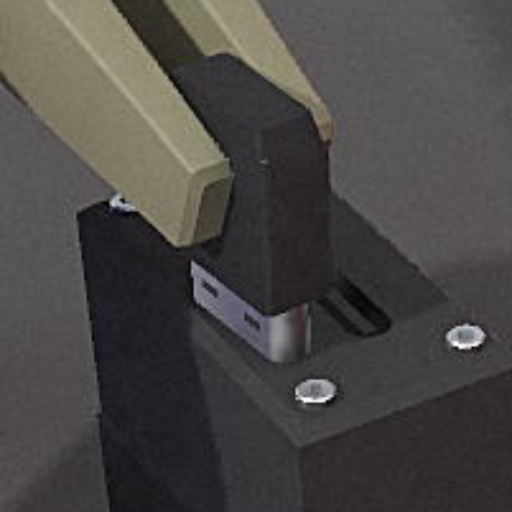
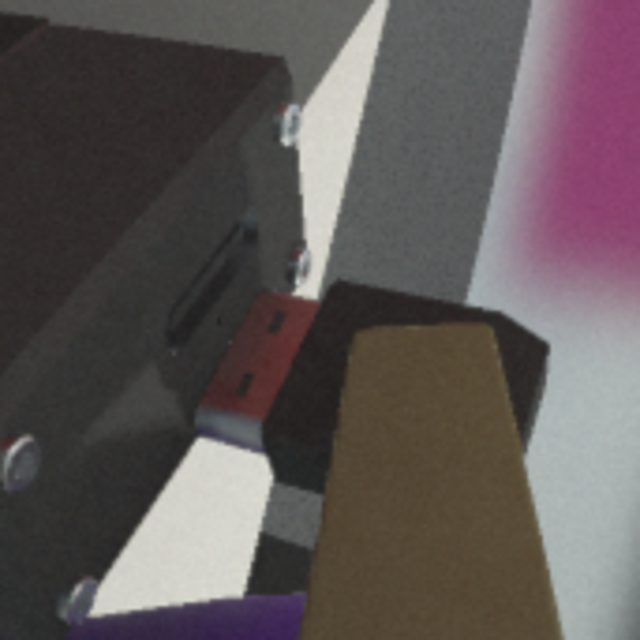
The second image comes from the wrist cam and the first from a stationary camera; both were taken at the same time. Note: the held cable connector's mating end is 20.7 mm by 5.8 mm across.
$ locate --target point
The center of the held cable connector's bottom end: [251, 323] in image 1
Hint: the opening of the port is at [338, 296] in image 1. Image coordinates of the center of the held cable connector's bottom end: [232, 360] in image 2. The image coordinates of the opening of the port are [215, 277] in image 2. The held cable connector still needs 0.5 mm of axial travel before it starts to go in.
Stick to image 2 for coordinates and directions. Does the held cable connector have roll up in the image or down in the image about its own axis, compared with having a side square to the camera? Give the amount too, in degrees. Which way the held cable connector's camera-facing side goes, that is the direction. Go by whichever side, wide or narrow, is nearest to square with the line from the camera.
up, 32.9 degrees

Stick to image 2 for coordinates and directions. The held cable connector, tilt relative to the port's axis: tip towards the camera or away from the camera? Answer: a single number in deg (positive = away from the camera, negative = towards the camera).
-0.1

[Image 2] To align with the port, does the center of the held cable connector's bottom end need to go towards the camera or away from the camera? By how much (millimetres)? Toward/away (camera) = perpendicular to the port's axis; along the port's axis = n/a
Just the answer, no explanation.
towards, 9.5 mm

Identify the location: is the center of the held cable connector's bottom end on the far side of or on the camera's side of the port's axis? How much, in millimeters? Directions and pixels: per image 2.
far side, 9.5 mm

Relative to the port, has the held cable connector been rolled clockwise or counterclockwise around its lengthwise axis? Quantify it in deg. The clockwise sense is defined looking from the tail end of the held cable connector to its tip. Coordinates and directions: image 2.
counterclockwise, 7.3 degrees

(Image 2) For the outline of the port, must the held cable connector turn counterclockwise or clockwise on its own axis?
clockwise

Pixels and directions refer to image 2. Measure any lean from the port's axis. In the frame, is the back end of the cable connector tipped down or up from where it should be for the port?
up

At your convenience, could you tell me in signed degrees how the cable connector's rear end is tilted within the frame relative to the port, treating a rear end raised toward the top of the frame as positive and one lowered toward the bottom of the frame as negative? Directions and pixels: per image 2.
+2.0°

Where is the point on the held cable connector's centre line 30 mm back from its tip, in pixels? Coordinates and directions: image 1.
[242, 122]

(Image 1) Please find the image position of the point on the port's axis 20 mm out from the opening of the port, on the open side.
[331, 165]

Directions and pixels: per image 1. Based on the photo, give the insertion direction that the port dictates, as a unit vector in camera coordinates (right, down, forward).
[-0.06, 0.82, 0.57]

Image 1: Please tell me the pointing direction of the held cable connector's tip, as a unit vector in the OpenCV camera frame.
[-0.10, 0.81, 0.58]

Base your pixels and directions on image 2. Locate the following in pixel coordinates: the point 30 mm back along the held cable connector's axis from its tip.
[488, 420]

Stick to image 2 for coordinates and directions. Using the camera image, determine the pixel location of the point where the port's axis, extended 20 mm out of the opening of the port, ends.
[392, 322]

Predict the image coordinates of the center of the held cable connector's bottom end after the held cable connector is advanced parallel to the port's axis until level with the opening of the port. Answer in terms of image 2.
[229, 359]

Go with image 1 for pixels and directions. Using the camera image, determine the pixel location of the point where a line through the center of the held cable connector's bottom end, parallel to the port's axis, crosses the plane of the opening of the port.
[251, 326]

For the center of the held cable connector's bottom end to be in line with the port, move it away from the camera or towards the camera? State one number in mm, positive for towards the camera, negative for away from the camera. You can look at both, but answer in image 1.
-5.7

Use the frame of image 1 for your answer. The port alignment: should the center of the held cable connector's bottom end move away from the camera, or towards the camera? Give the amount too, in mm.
away, 5.7 mm
